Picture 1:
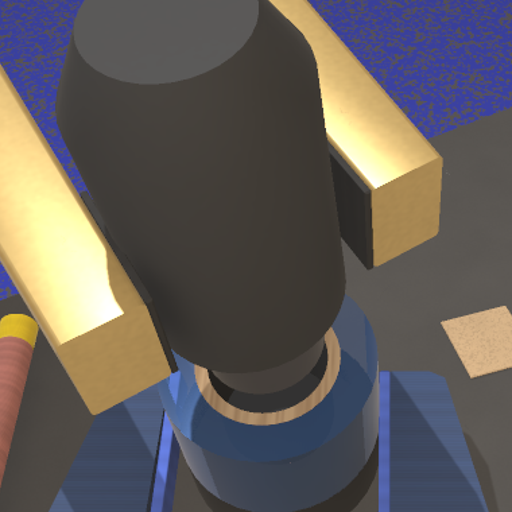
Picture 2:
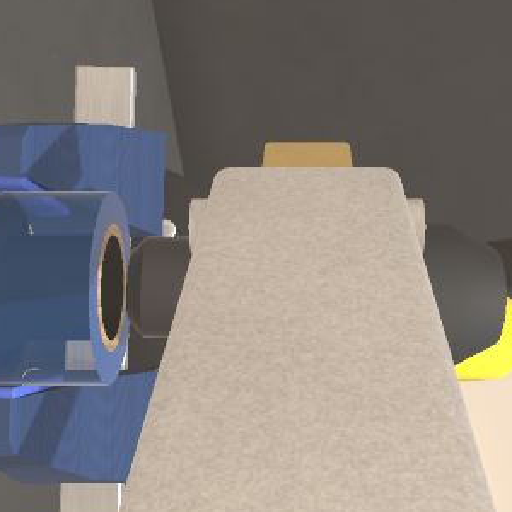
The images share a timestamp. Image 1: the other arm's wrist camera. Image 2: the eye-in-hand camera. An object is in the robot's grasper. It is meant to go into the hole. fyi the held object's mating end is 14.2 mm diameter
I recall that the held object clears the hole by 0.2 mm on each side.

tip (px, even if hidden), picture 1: (267, 347)
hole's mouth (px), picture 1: (267, 359)
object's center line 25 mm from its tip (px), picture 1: (229, 224)
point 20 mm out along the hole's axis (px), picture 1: (246, 259)
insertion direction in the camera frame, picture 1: [0.02, 0.61, 0.80]
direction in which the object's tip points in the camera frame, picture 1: [0.05, 0.55, 0.83]
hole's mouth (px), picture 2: (112, 287)
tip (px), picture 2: (131, 285)
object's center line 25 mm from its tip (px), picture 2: (311, 291)
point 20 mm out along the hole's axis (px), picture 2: (256, 287)
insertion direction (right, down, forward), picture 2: [-1.00, 0.00, 0.00]
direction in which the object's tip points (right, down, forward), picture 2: [-1.00, -0.04, -0.06]
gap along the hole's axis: 2.6 mm
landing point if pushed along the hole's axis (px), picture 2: (112, 285)
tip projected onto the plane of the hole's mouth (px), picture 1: (269, 359)
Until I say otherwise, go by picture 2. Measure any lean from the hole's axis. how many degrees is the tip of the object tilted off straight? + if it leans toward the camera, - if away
+4°
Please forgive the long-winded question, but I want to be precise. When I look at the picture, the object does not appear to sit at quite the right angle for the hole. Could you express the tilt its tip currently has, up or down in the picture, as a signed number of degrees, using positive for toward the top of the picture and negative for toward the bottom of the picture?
+2°
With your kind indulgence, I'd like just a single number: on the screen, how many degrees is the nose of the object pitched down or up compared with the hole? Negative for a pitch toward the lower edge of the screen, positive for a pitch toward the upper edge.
+2°
